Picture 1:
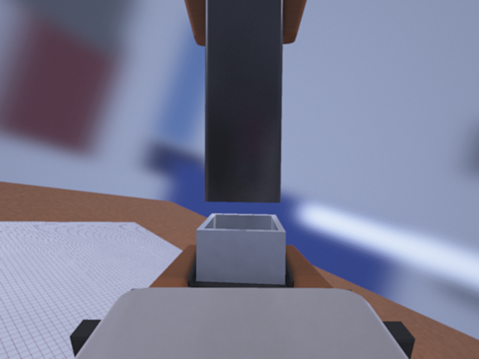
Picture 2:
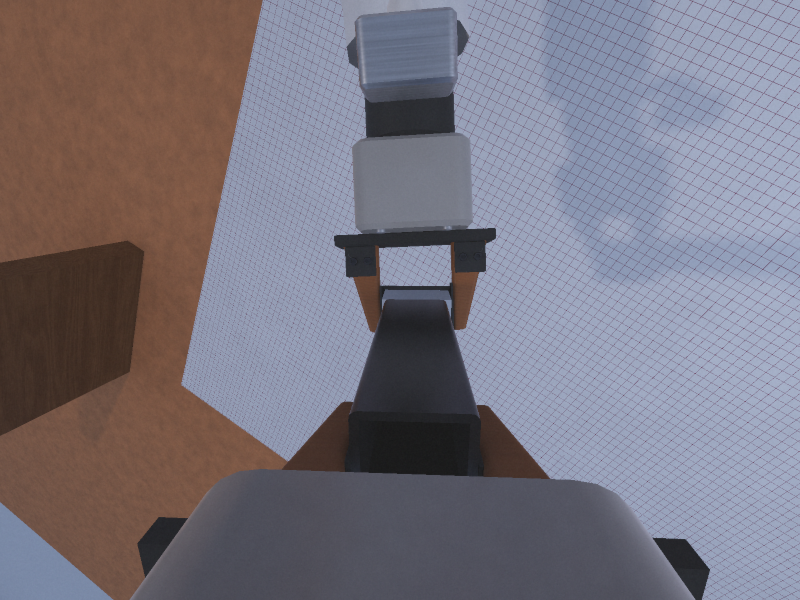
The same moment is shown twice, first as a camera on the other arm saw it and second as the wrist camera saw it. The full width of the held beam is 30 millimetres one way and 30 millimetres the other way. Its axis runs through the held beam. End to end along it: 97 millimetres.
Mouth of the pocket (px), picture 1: (242, 221)
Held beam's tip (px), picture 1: (243, 197)
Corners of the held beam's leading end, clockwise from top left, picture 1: (203, 201), (215, 194), (273, 195), (281, 202)
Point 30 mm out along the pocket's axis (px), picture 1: (242, 158)
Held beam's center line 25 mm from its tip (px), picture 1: (243, 142)
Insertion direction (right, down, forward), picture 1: [-0.01, 1.00, 0.02]
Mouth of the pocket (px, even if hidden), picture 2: (416, 332)
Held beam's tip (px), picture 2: (415, 328)
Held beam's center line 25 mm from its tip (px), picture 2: (414, 349)
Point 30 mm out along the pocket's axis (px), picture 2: (416, 355)
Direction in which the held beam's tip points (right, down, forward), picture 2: [0.05, -0.26, 0.96]
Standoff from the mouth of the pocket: 12 mm
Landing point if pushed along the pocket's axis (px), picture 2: (415, 321)
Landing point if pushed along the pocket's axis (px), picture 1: (243, 224)
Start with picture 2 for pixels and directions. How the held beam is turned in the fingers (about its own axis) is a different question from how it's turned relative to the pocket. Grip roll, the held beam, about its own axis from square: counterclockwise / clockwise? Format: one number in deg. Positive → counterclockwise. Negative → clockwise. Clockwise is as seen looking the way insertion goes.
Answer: 0
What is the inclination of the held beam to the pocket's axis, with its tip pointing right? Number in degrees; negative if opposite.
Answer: 0
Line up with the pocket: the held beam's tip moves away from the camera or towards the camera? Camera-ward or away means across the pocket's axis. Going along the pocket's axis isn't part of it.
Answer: Away
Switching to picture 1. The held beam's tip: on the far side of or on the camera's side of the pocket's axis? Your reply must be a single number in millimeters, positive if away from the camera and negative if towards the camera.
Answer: -6
